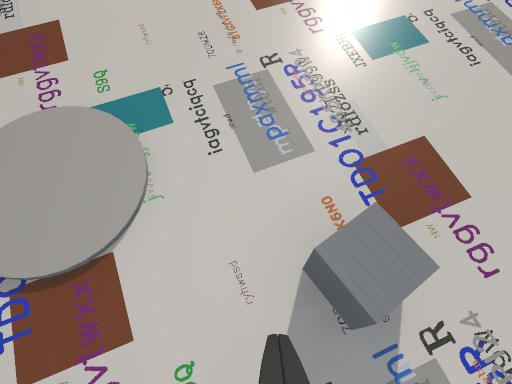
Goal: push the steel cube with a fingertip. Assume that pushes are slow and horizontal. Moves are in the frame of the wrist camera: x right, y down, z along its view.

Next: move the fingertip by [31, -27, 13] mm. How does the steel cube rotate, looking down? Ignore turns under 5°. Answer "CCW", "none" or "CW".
CW

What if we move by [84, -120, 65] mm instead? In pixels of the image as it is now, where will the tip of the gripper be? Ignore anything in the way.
[409, 92]

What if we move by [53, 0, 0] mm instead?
[408, 339]
